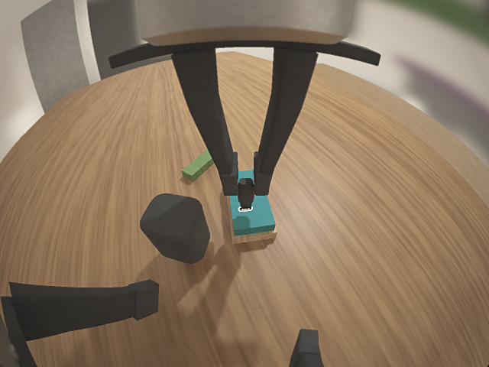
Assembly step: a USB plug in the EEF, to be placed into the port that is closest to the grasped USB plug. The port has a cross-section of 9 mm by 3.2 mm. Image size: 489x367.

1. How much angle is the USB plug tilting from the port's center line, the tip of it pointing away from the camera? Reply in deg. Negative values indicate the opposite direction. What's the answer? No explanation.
0

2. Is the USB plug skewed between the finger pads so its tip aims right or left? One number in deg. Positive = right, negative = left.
0

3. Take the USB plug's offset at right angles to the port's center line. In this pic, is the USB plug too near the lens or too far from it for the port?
Too near

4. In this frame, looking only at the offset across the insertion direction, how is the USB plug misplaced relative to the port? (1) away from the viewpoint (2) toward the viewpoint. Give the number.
2
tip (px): (246, 206)
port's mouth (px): (245, 208)
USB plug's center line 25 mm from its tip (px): (246, 181)
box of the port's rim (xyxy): [239, 206, 251, 210]
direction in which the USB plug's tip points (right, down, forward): [0.00, 0.71, 0.70]
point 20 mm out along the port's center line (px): (245, 190)
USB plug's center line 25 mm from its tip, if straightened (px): (246, 181)
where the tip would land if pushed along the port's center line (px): (246, 212)
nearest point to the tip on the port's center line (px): (245, 202)
